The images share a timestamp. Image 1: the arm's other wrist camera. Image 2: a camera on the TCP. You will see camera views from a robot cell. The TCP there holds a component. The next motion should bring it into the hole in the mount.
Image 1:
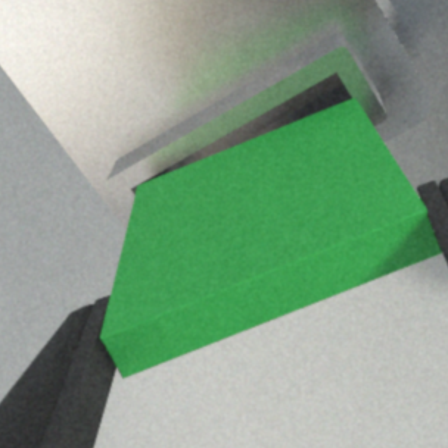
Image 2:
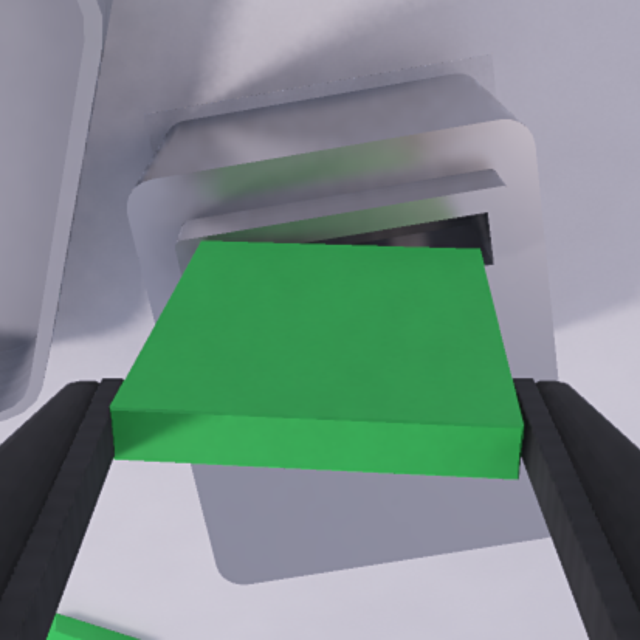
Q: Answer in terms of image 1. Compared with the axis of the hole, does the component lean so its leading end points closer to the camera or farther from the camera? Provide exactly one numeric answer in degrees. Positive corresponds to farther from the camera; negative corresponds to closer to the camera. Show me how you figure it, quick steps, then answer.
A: If it were straight, the component would be seen about 24° from end-on
It's seen about 21° from end-on
Its back end leans 24 - 21 = 3° closer to the camera, so its leading end points farther from the camera
Answer: 3

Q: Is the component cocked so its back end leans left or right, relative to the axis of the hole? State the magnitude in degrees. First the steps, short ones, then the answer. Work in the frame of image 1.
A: Leading end at (252, 156)
30 mm back along its center line: (265, 252)
If it were straight, that would be at (242, 265)
The difference has a component of 21.3 px right
At about 8.8 px/mm, that's 21.3 / 8.8 = 2.4 mm
Its back end leans asin(2.4 / 30) = 5° that way, so its leading end points left
Answer: 5 deg right

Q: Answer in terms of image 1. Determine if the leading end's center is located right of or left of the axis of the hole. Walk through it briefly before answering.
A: Leading end at (252, 156), hole at (243, 151)
Gap along the axis ≈ 2.0 mm
Pushed straight in, it lands at (252, 151)
Its miss has a component of 9.8 px right
Scale that way ≈ 6.47 px/mm
Offset = 9.8 / 6.47 = 1.5 mm
Answer: Right

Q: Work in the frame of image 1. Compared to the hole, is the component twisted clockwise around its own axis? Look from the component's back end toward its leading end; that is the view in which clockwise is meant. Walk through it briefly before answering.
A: Across its leading end, its midline runs from (145, 200) to (361, 113)
Matched to the hole, that would run from (154, 215) to (352, 96)
So it's rolled about 10° clockwise
Answer: Yes
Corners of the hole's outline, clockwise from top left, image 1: (130, 189), (336, 72), (360, 111), (156, 224)
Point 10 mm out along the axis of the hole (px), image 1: (239, 179)
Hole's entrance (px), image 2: (348, 262)
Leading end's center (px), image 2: (339, 263)
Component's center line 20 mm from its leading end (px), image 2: (328, 338)
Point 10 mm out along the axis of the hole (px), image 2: (353, 293)
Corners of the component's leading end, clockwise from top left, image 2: (201, 240), (480, 248), (477, 287), (203, 278)
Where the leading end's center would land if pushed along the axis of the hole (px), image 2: (338, 258)
